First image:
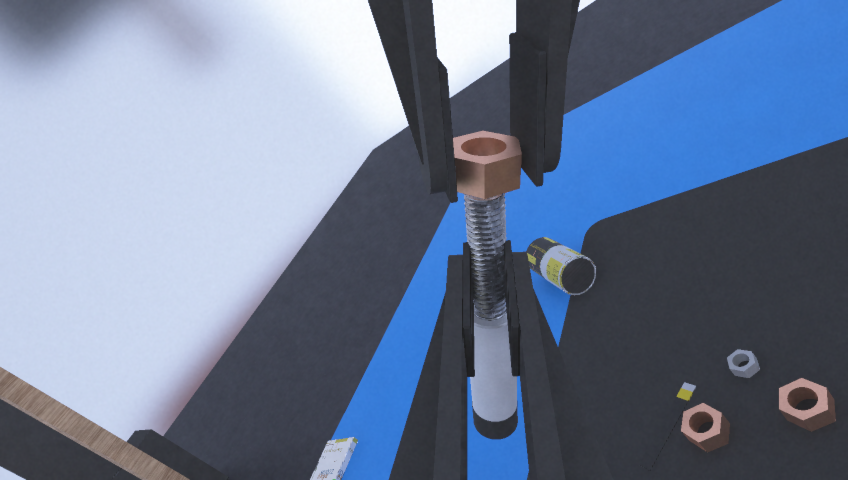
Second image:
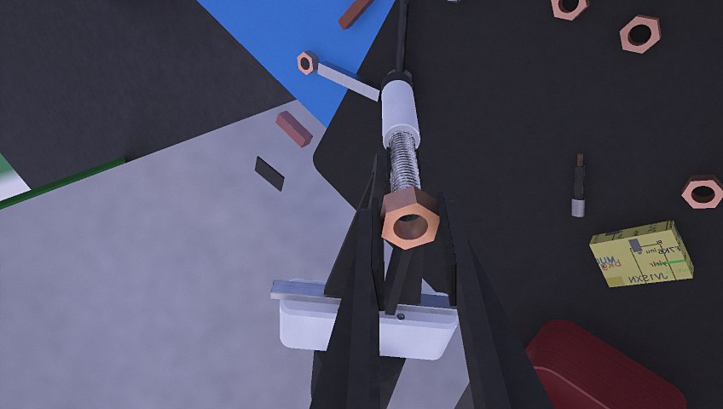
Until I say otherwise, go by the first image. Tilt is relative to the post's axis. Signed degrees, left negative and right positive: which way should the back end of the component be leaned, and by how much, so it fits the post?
-3°
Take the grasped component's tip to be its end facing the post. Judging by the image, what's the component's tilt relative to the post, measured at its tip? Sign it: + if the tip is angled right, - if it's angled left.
-3°
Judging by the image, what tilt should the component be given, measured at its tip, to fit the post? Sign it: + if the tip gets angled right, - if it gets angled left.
3°
